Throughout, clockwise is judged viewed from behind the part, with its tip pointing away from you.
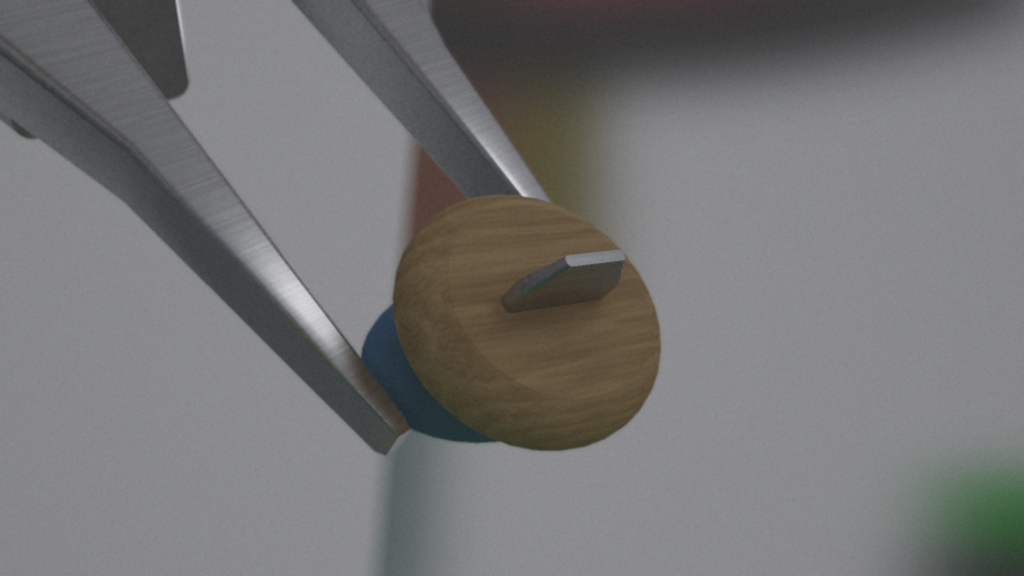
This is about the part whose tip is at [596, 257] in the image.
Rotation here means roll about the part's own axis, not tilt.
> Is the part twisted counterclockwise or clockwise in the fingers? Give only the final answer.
Counterclockwise
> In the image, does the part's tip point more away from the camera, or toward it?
Toward
